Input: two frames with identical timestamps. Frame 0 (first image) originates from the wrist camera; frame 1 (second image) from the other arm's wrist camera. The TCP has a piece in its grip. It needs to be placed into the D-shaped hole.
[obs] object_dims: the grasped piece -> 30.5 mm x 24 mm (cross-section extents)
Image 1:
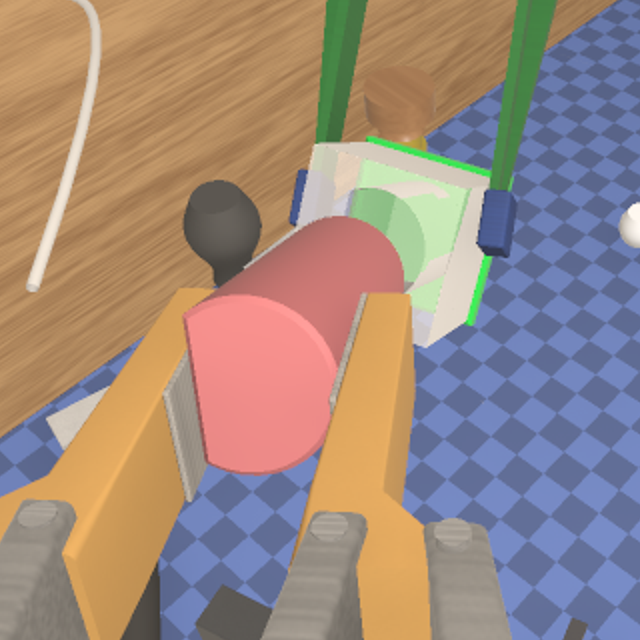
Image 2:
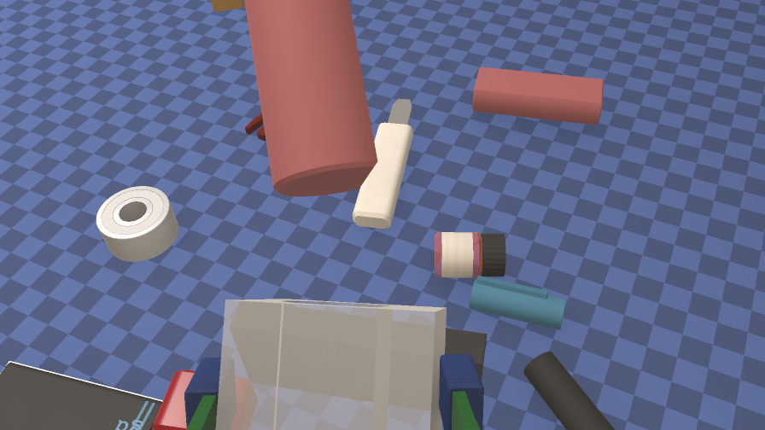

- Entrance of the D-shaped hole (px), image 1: x=370, y=246
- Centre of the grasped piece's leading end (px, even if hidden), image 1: x=342, y=278
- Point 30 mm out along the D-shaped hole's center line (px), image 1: x=323, y=260
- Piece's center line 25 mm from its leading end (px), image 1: x=319, y=303
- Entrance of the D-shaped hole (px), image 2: x=348, y=304
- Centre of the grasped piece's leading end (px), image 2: x=335, y=182
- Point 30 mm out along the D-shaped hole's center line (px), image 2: x=355, y=179
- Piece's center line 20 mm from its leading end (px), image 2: x=322, y=105
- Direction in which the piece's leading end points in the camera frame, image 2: [0.17, 0.97, -0.15]
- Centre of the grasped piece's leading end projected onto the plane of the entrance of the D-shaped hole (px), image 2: x=328, y=302
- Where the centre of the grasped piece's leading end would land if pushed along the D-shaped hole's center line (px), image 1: x=386, y=262
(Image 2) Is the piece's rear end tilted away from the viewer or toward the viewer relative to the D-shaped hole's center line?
Away
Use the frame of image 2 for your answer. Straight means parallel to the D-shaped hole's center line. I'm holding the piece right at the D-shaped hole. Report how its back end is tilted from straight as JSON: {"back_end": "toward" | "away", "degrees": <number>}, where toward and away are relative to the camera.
{"back_end": "away", "degrees": 3}
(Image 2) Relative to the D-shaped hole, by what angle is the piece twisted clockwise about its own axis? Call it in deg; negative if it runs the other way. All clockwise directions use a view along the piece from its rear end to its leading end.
-19
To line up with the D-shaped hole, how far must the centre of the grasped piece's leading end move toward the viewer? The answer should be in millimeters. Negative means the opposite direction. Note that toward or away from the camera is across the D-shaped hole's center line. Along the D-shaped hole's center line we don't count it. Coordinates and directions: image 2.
4.0
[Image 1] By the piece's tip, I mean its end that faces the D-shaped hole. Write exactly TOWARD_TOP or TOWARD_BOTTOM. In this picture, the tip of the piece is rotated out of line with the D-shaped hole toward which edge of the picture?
TOWARD_TOP
